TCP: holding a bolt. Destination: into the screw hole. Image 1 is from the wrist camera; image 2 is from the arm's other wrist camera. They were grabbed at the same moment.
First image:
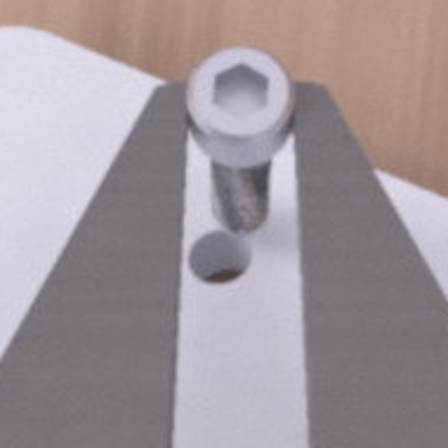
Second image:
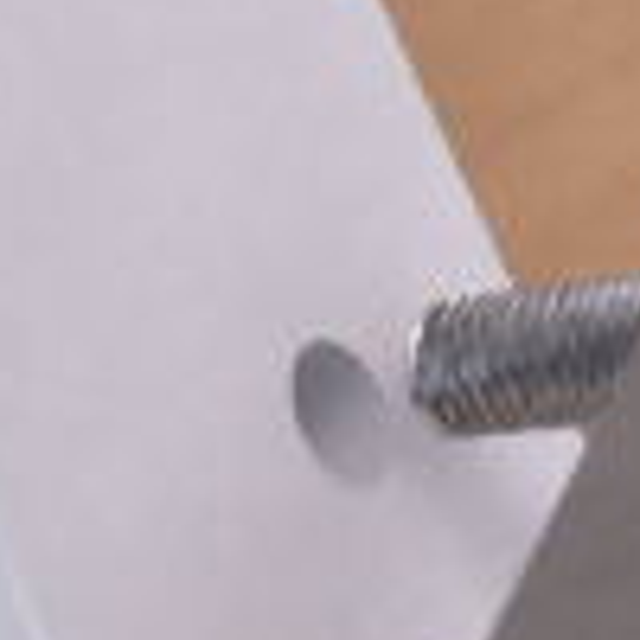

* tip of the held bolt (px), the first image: x=240, y=208
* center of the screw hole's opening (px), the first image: x=220, y=256
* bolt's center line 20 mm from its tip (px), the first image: x=240, y=140
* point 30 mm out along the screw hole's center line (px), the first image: x=189, y=88
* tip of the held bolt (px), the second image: x=449, y=367
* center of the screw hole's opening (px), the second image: x=343, y=414
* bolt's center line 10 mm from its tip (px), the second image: x=586, y=353
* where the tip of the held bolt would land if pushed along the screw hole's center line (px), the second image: x=392, y=397
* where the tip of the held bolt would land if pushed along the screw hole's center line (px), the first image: x=244, y=229
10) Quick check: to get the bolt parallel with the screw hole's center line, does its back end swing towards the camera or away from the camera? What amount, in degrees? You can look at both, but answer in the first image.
19° away
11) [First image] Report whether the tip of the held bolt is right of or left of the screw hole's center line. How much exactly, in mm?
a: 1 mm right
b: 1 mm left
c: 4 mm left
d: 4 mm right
d
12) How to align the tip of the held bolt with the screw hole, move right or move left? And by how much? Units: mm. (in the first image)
4 mm left
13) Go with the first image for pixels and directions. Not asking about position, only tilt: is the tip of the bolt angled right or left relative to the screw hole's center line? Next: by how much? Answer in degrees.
4° left
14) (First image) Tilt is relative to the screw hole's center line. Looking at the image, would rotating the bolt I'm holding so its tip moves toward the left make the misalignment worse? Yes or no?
Yes
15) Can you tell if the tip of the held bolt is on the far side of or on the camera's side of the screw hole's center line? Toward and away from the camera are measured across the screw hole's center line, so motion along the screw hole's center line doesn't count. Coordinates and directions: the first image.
far side
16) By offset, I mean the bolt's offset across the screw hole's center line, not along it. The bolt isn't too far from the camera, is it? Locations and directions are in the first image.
Yes, it is.
